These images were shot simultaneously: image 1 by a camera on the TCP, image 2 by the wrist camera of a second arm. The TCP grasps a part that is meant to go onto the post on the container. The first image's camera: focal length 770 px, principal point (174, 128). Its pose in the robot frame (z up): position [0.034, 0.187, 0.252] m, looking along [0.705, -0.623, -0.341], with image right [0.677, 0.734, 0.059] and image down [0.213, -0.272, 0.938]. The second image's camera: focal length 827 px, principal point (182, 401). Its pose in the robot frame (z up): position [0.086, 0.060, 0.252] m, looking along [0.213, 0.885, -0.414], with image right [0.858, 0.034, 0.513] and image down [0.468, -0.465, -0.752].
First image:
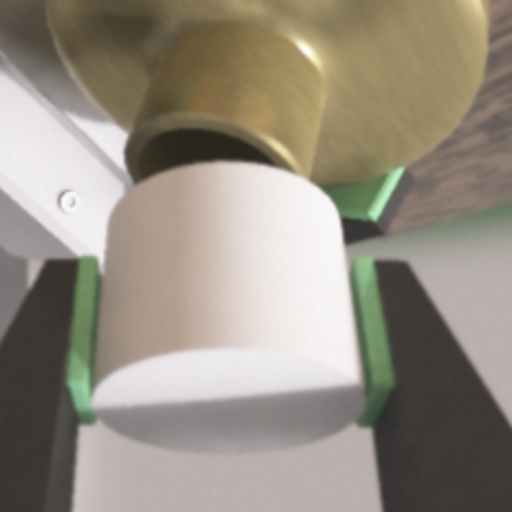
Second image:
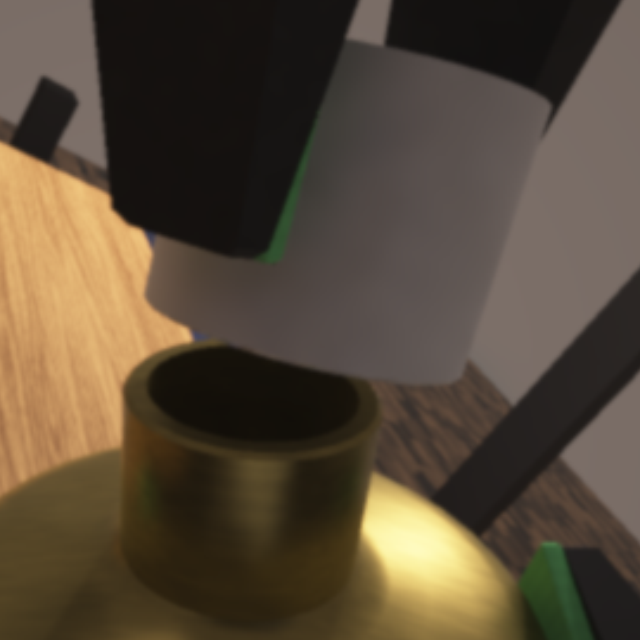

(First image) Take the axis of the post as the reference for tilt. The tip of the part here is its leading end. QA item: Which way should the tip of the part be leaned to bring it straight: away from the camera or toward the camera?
The tip should be leaned 1.9° toward the camera.

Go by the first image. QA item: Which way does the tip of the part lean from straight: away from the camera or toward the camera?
The tip leans 1.9° away from the camera.

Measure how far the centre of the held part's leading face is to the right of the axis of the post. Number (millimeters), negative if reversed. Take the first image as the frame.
3

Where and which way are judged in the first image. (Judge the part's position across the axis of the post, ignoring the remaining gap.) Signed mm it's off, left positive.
-3 mm

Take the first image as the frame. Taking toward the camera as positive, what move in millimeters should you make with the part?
2 mm

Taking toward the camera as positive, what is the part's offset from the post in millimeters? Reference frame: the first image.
-2 mm
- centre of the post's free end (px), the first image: (211, 180)
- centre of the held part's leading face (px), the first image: (221, 232)
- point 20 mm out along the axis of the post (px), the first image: (168, 320)
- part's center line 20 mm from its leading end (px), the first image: (227, 390)
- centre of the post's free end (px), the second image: (252, 388)
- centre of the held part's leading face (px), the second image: (300, 331)
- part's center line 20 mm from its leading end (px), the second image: (362, 98)
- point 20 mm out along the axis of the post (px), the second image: (274, 166)
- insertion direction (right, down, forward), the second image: [-0.05, 0.88, 0.47]
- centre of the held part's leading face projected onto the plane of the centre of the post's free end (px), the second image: (292, 388)
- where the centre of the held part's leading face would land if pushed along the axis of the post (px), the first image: (231, 197)

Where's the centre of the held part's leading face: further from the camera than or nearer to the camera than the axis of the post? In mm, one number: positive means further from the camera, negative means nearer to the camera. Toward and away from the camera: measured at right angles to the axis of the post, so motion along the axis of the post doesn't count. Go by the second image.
1

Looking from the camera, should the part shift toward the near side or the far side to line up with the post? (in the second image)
Near side
